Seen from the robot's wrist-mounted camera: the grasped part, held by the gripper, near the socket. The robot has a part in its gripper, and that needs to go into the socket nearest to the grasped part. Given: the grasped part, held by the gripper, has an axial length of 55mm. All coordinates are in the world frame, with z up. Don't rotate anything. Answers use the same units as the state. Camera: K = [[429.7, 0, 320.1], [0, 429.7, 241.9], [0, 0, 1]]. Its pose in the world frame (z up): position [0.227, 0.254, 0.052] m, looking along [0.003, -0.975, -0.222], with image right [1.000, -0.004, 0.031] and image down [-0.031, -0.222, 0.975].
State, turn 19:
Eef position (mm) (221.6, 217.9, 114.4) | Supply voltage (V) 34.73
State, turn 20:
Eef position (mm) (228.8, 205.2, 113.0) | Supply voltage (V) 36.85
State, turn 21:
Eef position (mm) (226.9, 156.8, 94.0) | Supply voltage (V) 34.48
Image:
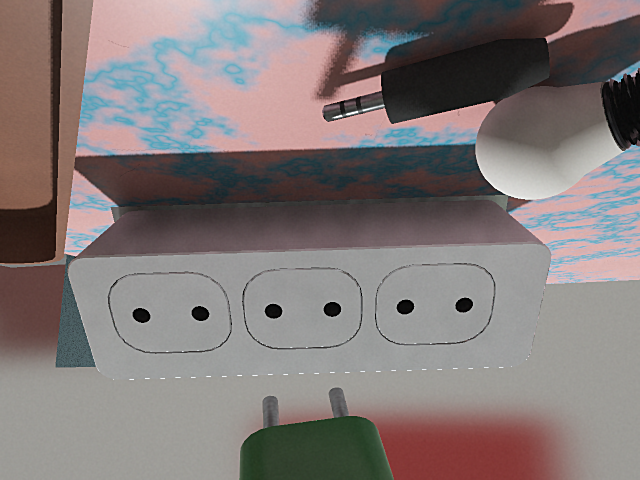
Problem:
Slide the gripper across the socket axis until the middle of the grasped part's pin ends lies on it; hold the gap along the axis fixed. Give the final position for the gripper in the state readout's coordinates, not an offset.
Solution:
(227.0, 165.5, 82.6)

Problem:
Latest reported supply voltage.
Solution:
34.48 V

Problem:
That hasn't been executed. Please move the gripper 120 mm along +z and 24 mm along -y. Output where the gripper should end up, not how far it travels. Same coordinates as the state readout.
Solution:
(226.9, 132.8, 214.0)
